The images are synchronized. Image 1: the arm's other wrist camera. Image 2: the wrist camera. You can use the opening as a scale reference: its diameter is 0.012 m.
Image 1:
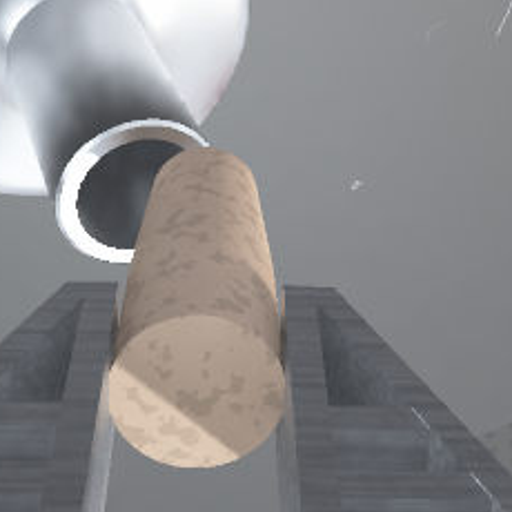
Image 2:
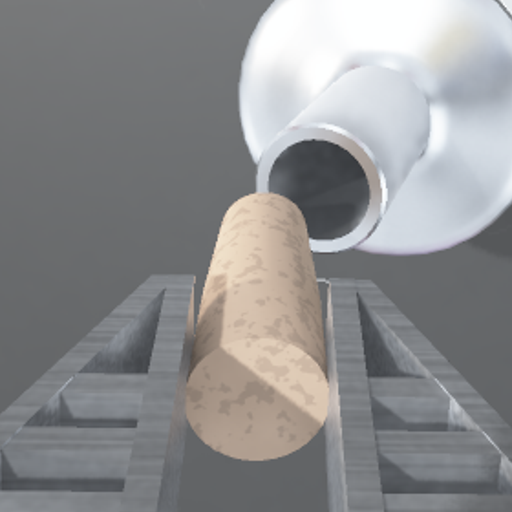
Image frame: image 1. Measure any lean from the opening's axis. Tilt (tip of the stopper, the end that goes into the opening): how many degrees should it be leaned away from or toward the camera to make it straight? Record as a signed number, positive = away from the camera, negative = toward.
-13°
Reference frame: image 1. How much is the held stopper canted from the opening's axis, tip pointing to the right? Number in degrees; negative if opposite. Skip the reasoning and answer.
14
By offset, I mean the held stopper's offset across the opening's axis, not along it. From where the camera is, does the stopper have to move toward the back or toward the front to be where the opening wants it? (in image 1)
back
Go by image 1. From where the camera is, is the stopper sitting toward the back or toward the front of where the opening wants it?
front
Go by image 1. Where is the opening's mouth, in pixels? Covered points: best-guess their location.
(140, 195)
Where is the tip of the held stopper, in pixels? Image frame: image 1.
(204, 194)
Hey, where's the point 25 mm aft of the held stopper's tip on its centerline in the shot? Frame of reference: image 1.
(198, 362)
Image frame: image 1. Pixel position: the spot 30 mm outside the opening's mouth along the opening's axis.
(240, 419)
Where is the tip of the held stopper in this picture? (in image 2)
(263, 230)
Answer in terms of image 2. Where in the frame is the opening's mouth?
(318, 190)
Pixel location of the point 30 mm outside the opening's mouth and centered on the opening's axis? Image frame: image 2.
(222, 307)
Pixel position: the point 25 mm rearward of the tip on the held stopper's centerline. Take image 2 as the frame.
(258, 374)
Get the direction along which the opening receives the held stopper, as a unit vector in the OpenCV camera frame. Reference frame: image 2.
[0.25, -0.17, 0.95]
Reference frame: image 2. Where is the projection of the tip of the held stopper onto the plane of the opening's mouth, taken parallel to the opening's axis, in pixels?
(280, 211)
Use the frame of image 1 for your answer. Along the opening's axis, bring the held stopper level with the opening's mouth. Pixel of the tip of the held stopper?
(186, 159)
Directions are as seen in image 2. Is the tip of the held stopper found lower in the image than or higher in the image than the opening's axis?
Lower
